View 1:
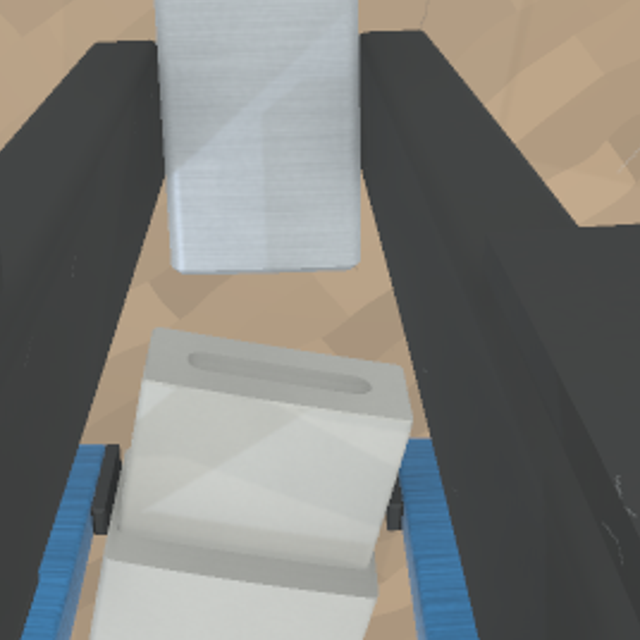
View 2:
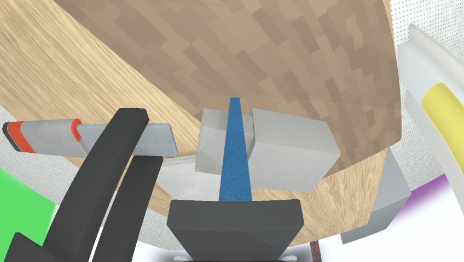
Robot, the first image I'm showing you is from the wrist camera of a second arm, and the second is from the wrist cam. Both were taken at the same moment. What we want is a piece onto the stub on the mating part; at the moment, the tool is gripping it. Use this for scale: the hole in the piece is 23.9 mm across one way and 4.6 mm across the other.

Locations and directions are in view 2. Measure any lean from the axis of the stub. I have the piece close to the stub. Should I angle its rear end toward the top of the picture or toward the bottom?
Top
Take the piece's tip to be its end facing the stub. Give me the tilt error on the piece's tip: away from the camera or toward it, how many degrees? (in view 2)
Toward the camera, 9°
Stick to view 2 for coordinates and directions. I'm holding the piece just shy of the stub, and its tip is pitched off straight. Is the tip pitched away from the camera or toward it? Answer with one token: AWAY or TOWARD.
TOWARD
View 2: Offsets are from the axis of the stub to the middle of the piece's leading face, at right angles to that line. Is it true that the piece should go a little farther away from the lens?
Yes
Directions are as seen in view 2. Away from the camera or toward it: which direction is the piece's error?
Toward the camera.
